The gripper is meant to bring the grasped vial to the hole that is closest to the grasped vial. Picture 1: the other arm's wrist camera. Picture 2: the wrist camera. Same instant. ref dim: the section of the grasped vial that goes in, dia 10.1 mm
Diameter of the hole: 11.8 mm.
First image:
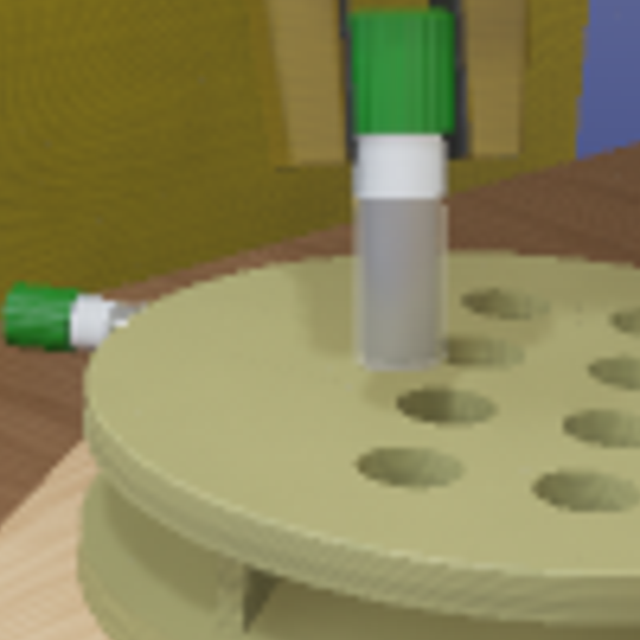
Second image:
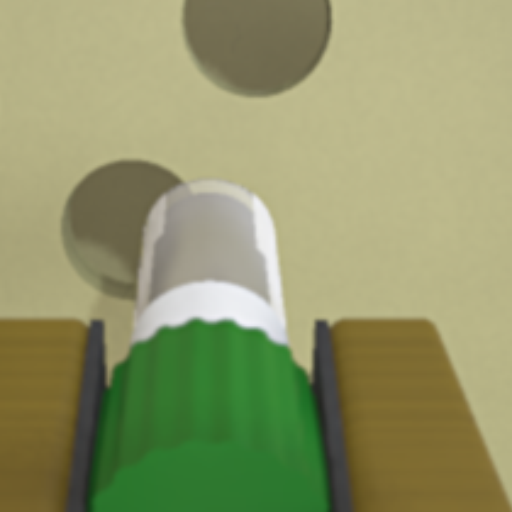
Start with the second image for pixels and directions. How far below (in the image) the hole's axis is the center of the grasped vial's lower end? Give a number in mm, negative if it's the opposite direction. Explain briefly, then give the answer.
Leading end at [209, 235], hole at [132, 231]
Gap along the axis ≈ 5.8 mm
Pushed straight in, it lands at [210, 220]
Its miss has a component of 11.0 px toward the top of the picture
Scale that way ≈ 12.0 px/mm
Offset = 11.0 / 12.0 = 0.9 mm
=> -0.9
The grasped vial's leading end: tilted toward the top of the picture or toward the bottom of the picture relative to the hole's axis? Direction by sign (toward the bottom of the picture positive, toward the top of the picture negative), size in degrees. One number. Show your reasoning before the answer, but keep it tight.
Leading end at [209, 235]
30 mm back along its center line: [209, 441]
If it were straight, that would be at [195, 353]
The difference has a component of 90.6 px toward the bottom of the picture
At about 16.86 px/mm, that's 90.6 / 16.86 = 5.4 mm
Its tail end leans asin(5.4 / 30) = 10° that way, so its leading end points toward the top of the picture
=> -10
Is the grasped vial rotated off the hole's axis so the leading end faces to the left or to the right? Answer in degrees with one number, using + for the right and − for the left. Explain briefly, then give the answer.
Leading end at [209, 235]
30 mm back along its center line: [209, 441]
If it were straight, that would be at [195, 353]
The difference has a component of 12.9 px to the right
At about 17.87 px/mm, that's 12.9 / 17.87 = 0.7 mm
Its tail end leans asin(0.7 / 30) = 1° that way, so its leading end points to the left
=> -1
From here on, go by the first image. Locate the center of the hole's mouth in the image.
[446, 406]
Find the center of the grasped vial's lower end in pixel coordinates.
[399, 364]
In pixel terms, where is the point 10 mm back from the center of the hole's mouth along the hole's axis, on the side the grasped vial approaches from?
[452, 324]
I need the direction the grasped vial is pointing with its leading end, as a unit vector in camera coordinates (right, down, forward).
[0.00, 1.00, 0.08]
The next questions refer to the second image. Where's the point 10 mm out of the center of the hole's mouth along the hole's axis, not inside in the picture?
[121, 259]
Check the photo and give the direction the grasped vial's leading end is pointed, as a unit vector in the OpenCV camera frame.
[0.00, -0.45, 0.89]
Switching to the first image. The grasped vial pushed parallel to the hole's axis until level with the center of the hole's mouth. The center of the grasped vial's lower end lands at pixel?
[395, 412]
